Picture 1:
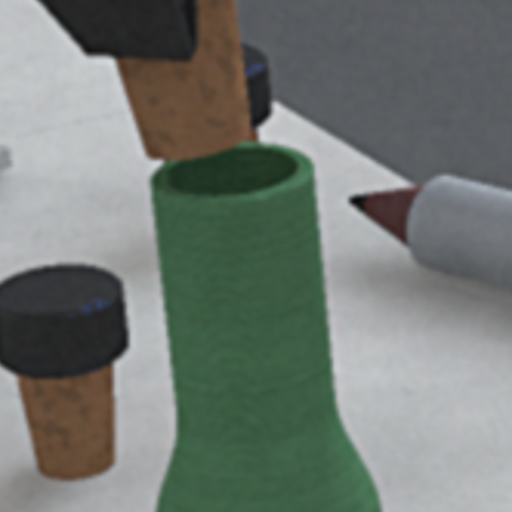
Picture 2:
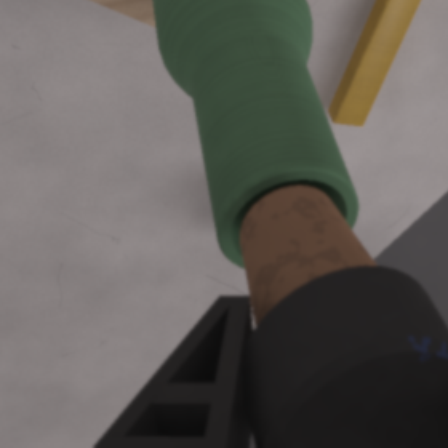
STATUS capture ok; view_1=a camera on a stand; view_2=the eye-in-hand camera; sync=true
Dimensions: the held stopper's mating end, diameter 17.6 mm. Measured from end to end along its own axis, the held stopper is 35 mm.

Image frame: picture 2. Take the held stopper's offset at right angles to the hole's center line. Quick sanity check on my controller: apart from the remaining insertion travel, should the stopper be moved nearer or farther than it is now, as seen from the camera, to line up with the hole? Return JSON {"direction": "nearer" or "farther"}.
{"direction": "farther"}
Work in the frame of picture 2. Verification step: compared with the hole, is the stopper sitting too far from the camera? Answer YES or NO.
NO
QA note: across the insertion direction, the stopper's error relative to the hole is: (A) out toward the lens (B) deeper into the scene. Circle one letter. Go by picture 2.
A
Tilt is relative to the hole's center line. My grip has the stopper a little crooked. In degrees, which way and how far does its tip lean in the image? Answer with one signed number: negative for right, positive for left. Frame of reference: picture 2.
5°
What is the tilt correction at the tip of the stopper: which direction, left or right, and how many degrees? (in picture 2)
Right, 5°
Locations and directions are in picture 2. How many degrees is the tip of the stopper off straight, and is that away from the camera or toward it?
8°, away from the camera
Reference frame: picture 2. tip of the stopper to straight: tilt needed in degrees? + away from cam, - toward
-8°
